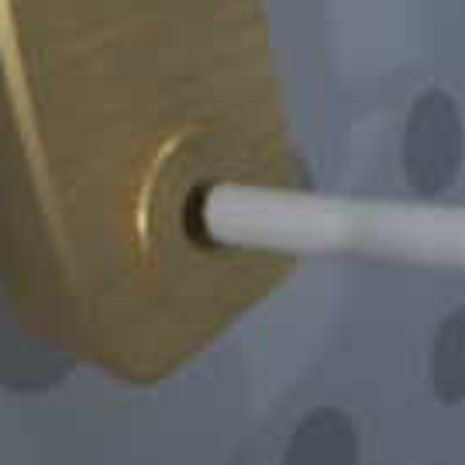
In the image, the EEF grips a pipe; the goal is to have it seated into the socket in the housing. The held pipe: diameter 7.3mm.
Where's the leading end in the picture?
(223, 212)
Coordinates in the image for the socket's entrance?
(208, 216)
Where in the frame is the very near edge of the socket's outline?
(186, 210)
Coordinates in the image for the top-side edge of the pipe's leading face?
(226, 183)
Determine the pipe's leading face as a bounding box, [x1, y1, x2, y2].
[205, 183, 240, 241]
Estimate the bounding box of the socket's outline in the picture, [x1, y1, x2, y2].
[185, 184, 230, 247]
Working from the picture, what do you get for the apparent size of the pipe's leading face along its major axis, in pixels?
58 px
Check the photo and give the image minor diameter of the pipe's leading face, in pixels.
35 px
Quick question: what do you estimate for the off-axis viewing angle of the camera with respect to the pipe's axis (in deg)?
50°
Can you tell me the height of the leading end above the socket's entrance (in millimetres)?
1.8 mm
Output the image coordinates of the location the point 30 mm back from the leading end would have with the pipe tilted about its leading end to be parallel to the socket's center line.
(400, 252)
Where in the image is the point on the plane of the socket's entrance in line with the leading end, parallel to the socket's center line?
(214, 210)
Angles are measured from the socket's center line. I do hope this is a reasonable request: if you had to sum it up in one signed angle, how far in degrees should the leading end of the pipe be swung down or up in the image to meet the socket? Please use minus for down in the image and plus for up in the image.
+4°
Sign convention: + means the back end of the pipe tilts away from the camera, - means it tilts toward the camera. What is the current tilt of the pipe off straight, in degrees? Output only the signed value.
+8
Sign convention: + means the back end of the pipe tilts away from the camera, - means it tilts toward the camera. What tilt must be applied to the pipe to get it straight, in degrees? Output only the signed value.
-8
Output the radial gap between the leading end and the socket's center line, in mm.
1.3 mm
